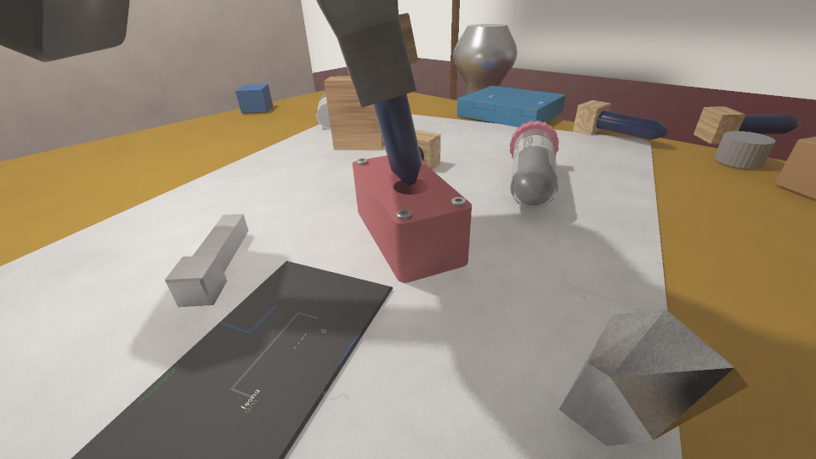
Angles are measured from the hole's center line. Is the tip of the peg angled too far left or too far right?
Too far right

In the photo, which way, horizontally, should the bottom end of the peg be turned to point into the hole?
Left

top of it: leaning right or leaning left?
left
